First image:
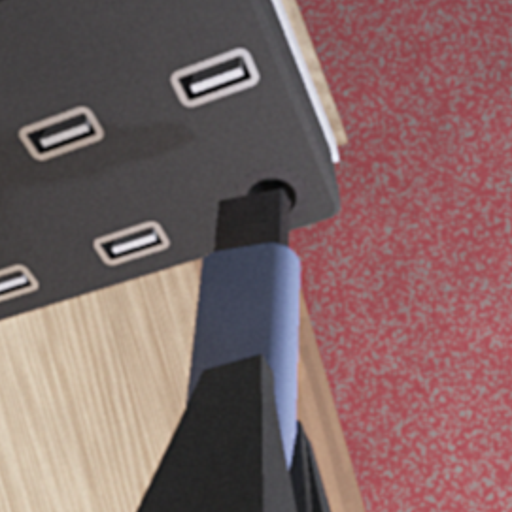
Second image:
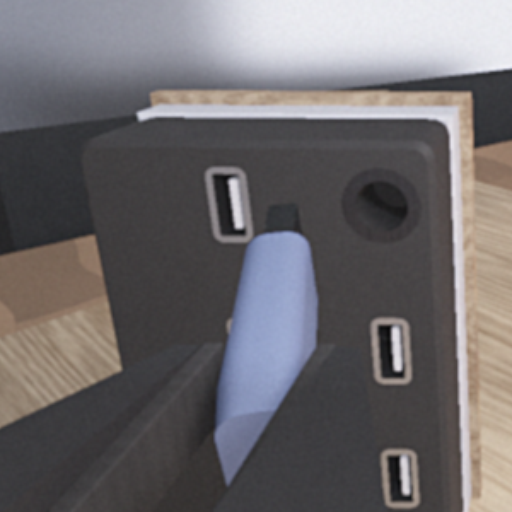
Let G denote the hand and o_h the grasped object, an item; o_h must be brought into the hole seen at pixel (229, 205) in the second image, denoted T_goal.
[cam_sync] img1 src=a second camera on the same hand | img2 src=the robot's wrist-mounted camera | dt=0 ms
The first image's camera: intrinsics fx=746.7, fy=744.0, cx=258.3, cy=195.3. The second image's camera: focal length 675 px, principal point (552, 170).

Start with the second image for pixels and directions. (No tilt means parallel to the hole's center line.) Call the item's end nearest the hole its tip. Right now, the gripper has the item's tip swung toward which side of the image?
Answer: Left

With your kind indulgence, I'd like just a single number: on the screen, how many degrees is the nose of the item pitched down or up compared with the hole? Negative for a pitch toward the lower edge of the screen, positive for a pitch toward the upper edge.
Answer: +11°

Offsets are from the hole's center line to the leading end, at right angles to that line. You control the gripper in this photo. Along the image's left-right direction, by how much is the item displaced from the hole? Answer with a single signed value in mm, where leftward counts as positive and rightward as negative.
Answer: -17 mm
